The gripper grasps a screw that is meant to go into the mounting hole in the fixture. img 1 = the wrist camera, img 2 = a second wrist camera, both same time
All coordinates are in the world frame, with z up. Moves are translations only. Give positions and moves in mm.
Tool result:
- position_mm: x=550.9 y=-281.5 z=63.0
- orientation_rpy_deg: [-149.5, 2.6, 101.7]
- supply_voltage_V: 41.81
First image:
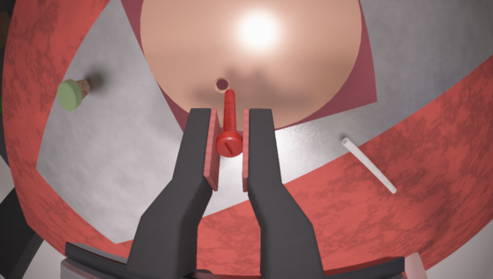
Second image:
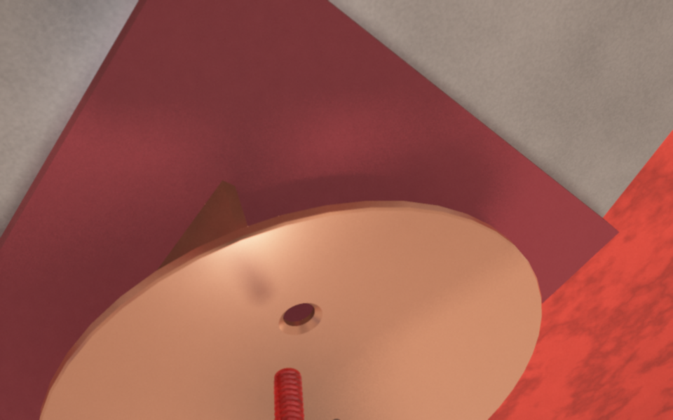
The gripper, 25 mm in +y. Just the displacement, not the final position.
x=0.0 y=25.0 z=0.0
